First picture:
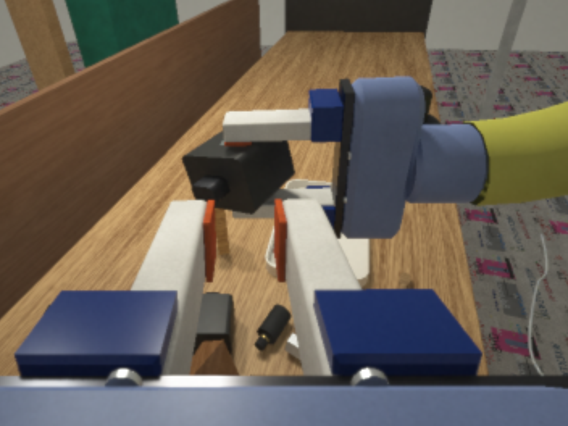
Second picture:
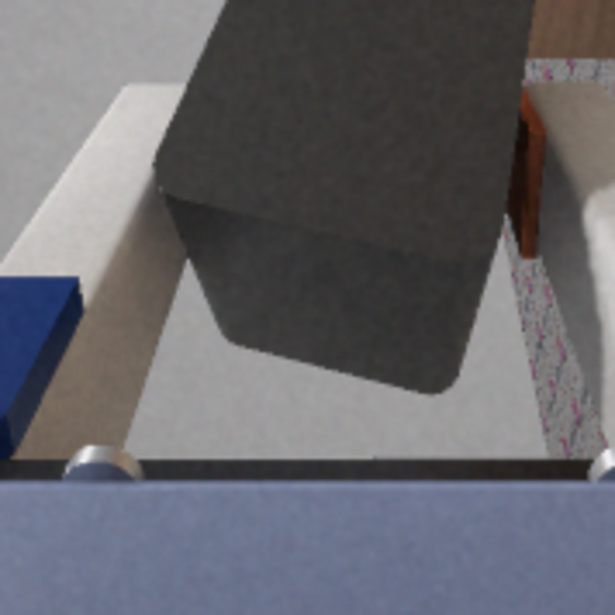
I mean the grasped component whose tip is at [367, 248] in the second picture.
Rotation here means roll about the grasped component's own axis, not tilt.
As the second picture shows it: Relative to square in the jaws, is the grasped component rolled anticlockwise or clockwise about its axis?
Clockwise
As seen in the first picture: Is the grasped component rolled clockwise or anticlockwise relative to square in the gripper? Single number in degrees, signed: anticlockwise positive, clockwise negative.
14
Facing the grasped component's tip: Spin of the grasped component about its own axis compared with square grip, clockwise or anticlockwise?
Anticlockwise
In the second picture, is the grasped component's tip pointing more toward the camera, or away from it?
Away
